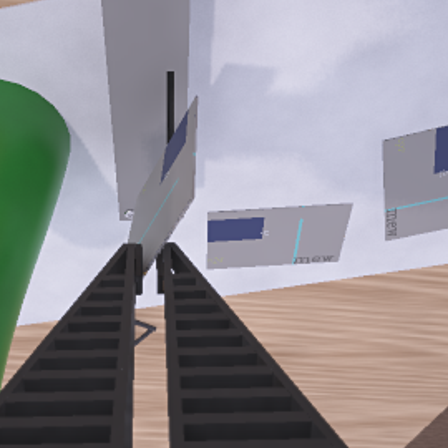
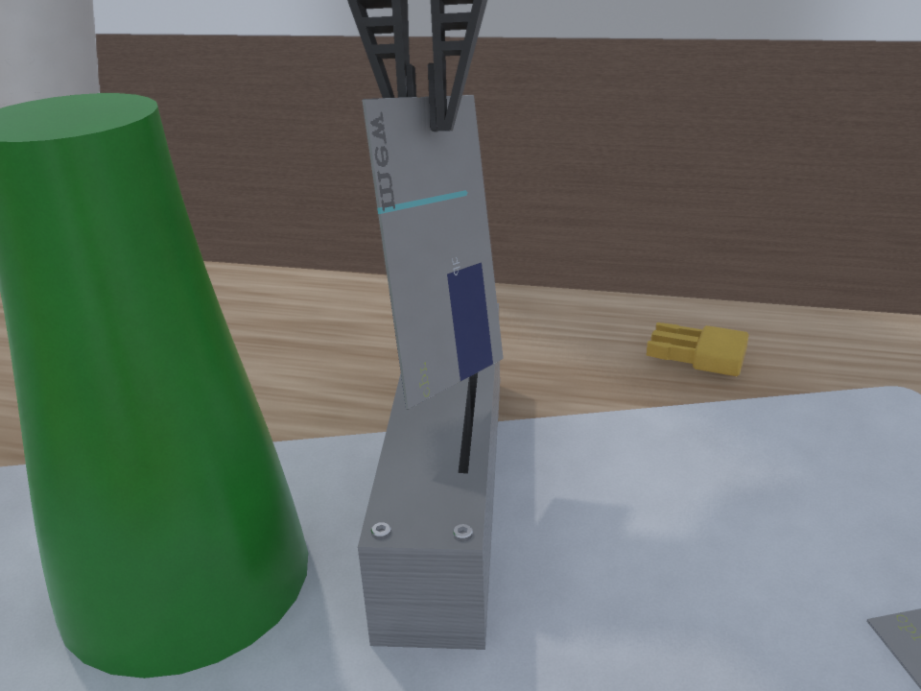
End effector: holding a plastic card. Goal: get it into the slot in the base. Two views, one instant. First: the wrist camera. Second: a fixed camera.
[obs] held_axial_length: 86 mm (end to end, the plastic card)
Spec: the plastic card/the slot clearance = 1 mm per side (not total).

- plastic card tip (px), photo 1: (165, 149)
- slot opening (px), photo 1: (170, 125)
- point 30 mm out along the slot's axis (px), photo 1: (174, 172)
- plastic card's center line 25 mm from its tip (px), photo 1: (162, 175)
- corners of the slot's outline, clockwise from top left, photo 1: (166, 71), (174, 70), (173, 173), (167, 173)
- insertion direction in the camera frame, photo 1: [-0.03, -0.71, 0.71]
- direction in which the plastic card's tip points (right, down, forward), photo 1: [0.08, -0.48, 0.87]
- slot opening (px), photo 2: (468, 418)
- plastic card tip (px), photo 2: (458, 382)
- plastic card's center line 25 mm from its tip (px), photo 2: (448, 303)
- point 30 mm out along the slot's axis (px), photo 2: (465, 336)
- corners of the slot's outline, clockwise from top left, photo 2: (469, 372), (478, 372), (468, 473), (457, 473)
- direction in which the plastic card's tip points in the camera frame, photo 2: [0.12, 0.97, 0.23]
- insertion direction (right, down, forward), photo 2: [0.03, 0.87, 0.50]
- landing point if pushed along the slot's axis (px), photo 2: (460, 420)
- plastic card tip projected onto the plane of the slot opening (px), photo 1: (164, 128)

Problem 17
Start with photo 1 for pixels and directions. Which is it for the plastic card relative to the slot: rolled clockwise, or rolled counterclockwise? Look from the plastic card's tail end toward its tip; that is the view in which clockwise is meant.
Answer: clockwise

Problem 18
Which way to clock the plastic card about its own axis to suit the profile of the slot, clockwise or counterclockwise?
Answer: counterclockwise

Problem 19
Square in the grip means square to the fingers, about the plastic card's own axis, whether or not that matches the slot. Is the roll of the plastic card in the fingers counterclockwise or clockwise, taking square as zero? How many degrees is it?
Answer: 28.6° clockwise

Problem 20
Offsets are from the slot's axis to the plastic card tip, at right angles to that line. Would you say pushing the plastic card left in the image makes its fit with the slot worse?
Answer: Yes

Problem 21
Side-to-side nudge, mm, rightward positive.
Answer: 3 mm

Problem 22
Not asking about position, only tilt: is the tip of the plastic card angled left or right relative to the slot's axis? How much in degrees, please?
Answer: 5.0° right

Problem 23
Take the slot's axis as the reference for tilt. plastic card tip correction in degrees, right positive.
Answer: -5.0

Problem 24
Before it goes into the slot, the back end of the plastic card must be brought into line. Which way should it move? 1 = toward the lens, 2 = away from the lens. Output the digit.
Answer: 2

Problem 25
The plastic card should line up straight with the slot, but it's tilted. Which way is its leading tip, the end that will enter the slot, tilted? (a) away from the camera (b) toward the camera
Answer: a
